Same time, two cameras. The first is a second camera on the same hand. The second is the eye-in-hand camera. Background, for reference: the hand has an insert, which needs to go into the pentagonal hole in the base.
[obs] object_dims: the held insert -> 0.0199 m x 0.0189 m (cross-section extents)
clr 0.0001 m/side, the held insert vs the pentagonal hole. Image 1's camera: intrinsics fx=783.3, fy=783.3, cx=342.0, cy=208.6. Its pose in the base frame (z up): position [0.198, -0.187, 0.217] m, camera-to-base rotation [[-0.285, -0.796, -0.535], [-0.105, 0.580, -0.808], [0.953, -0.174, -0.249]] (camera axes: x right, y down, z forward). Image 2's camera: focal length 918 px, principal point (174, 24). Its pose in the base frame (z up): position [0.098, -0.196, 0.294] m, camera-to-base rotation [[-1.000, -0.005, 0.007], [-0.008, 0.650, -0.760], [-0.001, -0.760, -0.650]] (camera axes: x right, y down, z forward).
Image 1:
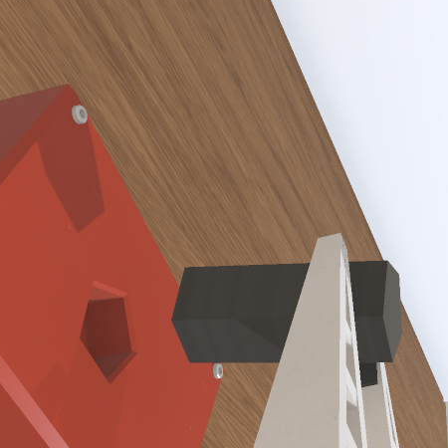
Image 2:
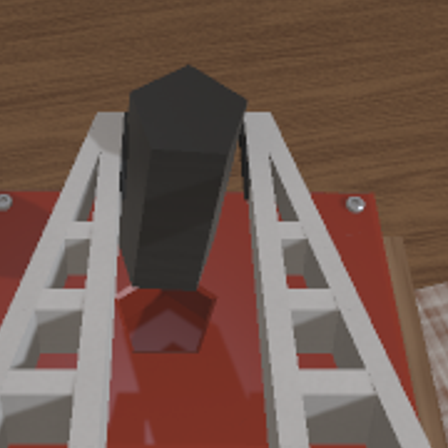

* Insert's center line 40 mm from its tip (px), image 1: (378, 309)
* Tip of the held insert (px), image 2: (164, 250)
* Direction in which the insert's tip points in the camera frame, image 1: [-0.97, 0.05, 0.25]
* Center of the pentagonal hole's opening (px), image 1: (110, 329)
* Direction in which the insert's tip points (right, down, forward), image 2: [-0.10, 0.71, 0.70]
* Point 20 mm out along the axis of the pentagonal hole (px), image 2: (164, 254)
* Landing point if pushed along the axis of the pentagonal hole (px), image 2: (165, 306)
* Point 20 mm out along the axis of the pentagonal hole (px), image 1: (194, 316)
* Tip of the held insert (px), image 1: (193, 312)
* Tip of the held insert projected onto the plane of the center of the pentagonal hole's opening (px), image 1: (112, 325)
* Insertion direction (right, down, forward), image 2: [0.00, 0.76, 0.65]
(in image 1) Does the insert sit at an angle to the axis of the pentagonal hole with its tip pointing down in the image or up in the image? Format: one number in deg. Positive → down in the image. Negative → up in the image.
-7
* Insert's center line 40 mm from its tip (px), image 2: (187, 122)
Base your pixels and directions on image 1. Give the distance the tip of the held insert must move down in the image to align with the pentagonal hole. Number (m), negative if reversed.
0.0008
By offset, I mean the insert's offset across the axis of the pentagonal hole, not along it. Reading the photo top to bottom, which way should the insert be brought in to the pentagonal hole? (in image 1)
Toward the bottom
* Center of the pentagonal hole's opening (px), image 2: (165, 311)
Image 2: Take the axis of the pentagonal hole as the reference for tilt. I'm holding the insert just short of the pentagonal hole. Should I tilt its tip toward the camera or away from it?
Toward the camera.
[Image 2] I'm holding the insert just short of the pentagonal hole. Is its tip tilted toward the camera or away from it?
Away from the camera.
